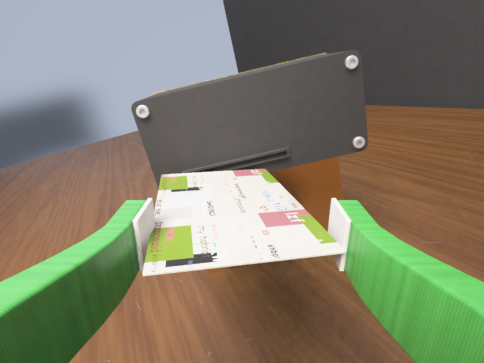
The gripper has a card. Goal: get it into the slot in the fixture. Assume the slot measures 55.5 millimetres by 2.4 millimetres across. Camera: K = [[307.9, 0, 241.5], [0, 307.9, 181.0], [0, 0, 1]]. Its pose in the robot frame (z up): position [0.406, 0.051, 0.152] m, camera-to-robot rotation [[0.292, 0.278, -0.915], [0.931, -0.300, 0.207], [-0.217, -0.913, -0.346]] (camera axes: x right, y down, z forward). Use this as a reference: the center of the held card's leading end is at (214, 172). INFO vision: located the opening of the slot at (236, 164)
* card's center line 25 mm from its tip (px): (220, 187)
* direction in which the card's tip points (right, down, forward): [-0.19, -0.30, 0.93]
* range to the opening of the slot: 16.5 cm
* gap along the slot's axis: 5 mm
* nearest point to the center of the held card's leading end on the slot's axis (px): (236, 167)
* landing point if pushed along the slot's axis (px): (215, 169)

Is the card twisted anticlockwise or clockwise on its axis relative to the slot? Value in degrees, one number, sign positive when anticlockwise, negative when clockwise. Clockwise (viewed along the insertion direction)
-13

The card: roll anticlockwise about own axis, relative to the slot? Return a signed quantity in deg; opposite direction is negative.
-13

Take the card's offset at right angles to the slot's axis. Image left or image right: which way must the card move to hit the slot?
Image right

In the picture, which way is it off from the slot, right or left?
left

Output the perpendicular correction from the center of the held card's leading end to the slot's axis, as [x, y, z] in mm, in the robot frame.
[2.8, 11.4, 0.0]

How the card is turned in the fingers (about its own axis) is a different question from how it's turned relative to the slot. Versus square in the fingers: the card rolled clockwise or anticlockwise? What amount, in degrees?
0 degrees

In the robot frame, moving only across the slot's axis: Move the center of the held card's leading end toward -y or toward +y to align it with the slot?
+y

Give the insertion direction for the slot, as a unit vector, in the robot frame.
[-0.97, 0.24, 0.00]

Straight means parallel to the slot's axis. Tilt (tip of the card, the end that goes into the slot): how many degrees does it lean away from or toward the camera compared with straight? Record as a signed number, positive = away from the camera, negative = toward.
2°

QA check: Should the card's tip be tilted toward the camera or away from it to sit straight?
The tip should be tilted 2° toward the camera.

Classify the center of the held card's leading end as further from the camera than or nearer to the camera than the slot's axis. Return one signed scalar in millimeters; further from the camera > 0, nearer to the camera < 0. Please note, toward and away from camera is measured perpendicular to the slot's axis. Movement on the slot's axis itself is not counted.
2

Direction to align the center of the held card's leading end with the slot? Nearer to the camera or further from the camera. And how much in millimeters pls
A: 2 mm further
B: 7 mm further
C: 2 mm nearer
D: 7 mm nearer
C

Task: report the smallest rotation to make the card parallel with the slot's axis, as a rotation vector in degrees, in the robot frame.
[0, 0, -8]

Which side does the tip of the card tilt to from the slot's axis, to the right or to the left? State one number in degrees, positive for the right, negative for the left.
-8

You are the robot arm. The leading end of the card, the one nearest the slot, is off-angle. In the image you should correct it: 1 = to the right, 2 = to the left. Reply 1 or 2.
1

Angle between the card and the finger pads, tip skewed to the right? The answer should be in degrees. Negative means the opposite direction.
-11
